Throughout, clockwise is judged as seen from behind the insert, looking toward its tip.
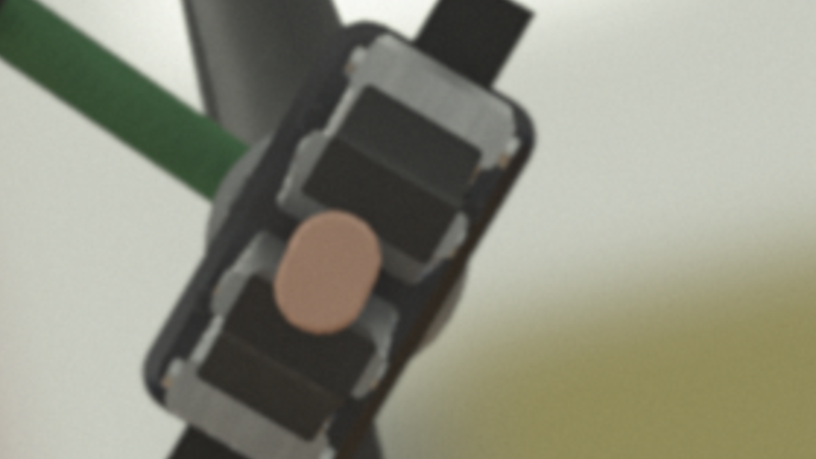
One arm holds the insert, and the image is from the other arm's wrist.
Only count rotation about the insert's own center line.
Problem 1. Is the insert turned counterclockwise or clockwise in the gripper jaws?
clockwise
